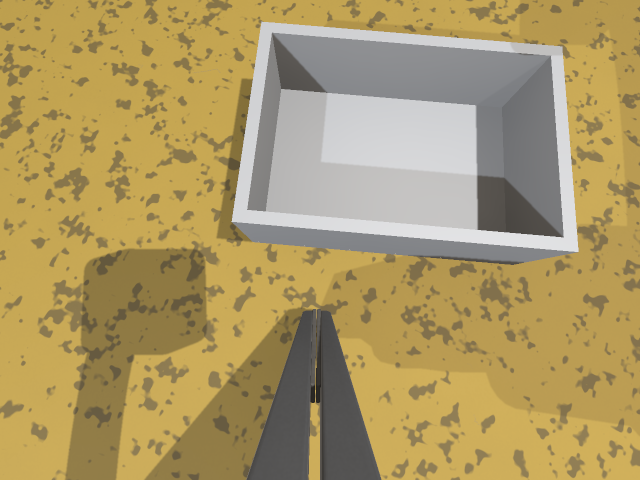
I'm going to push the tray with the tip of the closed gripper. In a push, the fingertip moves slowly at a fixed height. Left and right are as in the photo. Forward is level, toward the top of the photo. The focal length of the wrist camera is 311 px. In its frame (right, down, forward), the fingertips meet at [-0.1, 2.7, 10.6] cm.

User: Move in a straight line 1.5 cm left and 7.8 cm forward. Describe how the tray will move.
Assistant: It slides, and turns clockwise by about 40° (seen from above).
